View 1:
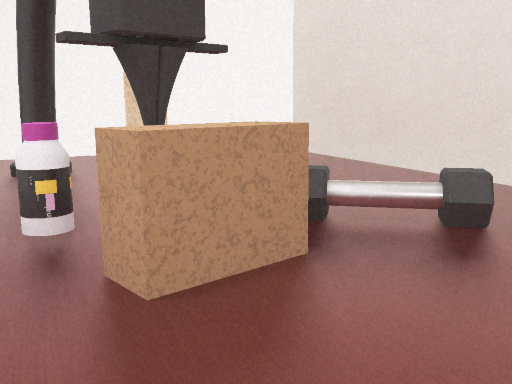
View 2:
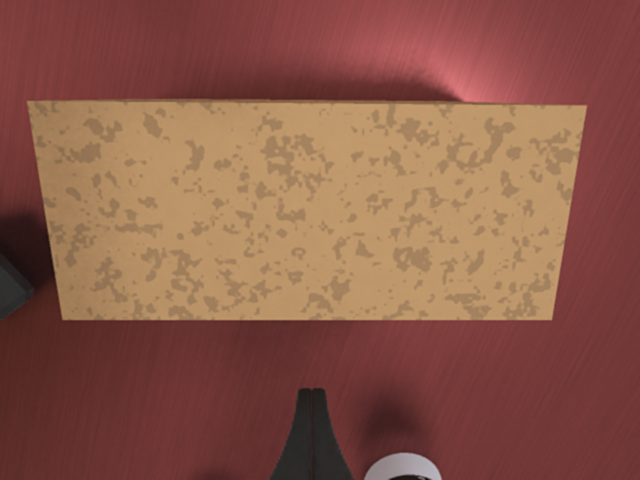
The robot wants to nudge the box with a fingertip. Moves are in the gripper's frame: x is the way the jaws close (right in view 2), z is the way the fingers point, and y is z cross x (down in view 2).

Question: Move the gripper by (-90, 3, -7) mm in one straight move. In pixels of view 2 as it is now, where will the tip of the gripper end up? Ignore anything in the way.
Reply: (39, 416)

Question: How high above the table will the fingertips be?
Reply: 73 mm

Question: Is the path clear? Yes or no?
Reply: Yes

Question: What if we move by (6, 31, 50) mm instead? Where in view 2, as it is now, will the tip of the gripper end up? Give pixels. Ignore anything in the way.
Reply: (324, 386)

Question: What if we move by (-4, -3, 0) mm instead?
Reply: (300, 386)

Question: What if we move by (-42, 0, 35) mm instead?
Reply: (210, 343)

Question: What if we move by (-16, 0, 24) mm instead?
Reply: (271, 358)

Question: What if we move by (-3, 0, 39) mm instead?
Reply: (304, 338)
